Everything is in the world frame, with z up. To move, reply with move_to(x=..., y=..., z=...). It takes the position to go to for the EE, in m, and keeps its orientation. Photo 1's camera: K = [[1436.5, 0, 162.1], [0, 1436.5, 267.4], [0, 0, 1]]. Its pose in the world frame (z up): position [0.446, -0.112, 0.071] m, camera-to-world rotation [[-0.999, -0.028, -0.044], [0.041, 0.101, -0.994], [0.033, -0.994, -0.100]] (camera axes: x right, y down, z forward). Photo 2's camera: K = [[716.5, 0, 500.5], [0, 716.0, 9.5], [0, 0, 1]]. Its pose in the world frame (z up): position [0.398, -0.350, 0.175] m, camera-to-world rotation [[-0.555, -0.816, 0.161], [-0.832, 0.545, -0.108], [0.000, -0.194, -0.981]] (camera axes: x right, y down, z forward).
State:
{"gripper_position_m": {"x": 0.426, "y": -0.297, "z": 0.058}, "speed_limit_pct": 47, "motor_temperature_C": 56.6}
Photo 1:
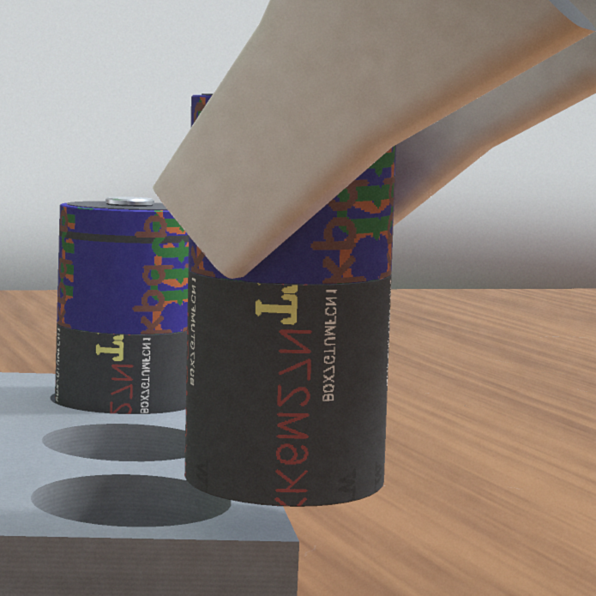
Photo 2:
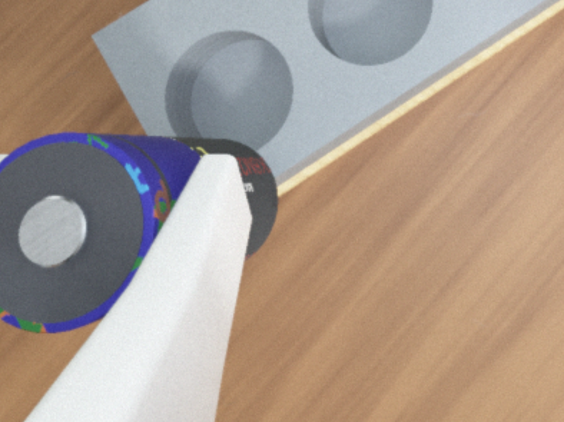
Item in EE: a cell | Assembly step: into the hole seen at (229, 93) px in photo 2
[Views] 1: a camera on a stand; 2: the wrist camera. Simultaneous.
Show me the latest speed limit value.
47%

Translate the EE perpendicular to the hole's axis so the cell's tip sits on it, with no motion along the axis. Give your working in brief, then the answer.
Now at {"x": 0.426, "y": -0.297, "z": 0.058}
Move by {"x": 0.020, "y": -0.012, "z": 0.000}
x: 0.426 + 0.020 = 0.446
y: -0.297 - 0.012 = -0.309
z: 0.058 + 0.000 = 0.058
Final answer: move_to(x=0.446, y=-0.309, z=0.058)
